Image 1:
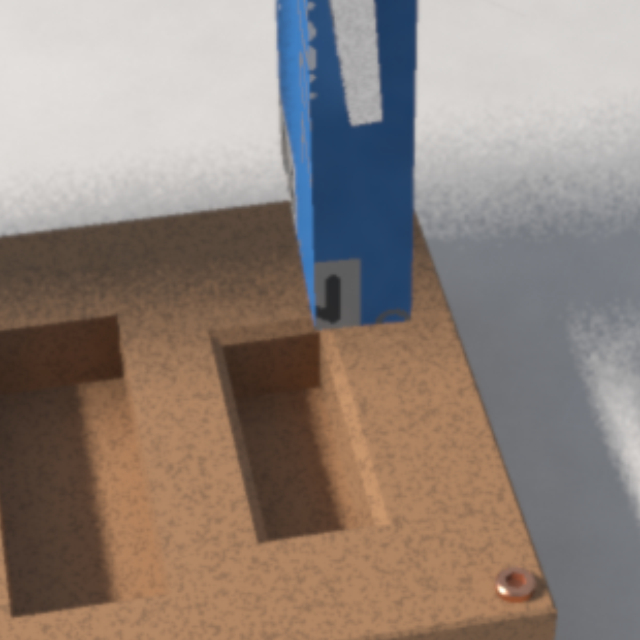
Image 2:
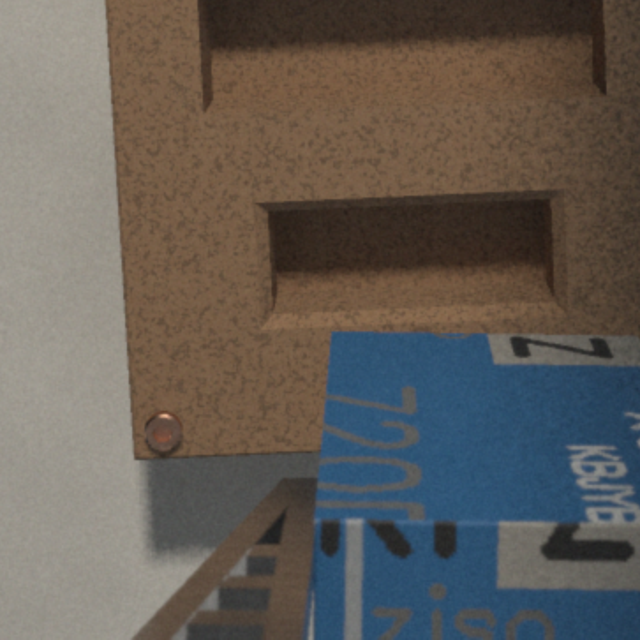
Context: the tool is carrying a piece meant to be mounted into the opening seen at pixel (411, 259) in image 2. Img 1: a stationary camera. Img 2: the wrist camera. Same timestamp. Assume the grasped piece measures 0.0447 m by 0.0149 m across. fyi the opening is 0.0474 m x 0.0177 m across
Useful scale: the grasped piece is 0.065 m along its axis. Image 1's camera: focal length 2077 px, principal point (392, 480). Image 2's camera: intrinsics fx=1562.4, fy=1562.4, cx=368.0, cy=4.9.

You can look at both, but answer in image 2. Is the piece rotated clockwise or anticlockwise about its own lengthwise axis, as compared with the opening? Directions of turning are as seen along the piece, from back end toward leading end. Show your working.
Across its leading end, its midline runs from (330, 380) to (635, 385)
Matched to the opening, that would run from (331, 389) to (635, 376)
So it's rolled about 3° clockwise
Final answer: Clockwise
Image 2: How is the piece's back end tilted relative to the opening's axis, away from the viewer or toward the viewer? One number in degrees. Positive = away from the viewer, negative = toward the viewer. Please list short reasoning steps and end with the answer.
If it were straight, the piece would be seen about 20° from end-on
It's seen about 19° from end-on
Its back end leans 20 - 19 = 1° toward the viewer, so its leading end points away from the viewer
Final answer: -1
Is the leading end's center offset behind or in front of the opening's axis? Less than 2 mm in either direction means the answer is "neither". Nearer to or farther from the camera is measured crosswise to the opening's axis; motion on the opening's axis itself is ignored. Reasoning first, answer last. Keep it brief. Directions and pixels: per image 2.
Image 2: leading end at (483, 382), opening at (411, 259)
Image 1: leading end at (343, 234), opening at (294, 423)
Let g be the gap along the axis, d the offset away from image 2's camera, and s the offset to the right in image 2
s ≈ 8.1 mm
In image 2 it looks 18.6 mm out along the axis: 0.26 g + 0.96 d - 0.06 s = 18.6
In image 1 it looks 30.3 mm out along the axis: 0.71 g + 0.19 d + 0.68 s = 30.3
Solving: g = 31.9 mm, d = 11.2 mm
Final answer: Behind
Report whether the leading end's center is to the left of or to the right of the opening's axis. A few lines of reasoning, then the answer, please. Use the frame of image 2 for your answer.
Leading end at (483, 382), opening at (411, 259)
Gap along the axis ≈ 31.9 mm
Pushed straight in, it lands at (469, 317)
Its miss has a component of 48.9 px to the right
Scale that way ≈ 6.0 px/mm
Offset = 48.9 / 6.0 = 8.2 mm
Final answer: Right
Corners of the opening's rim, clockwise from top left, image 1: (221, 337), (319, 323), (375, 517), (267, 533)
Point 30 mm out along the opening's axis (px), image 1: (291, 289)
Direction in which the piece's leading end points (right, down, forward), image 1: [-0.01, 0.69, 0.73]
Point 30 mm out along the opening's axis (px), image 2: (416, 313)
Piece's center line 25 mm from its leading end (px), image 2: (496, 446)
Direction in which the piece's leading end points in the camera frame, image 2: [0.00, -0.09, 1.00]
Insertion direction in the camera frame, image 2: [0.00, -0.10, 0.99]
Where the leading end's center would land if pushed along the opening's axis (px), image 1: (343, 377)
